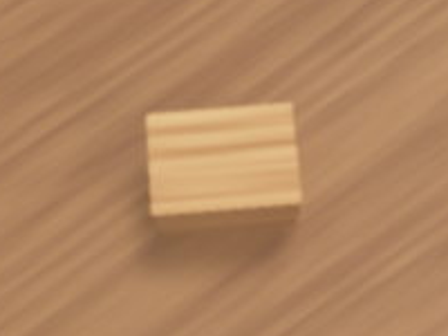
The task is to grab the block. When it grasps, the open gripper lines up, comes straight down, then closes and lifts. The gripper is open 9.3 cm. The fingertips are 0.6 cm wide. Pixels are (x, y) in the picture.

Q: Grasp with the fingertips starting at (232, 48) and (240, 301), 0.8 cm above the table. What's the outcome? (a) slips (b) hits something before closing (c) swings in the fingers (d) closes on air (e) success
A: e
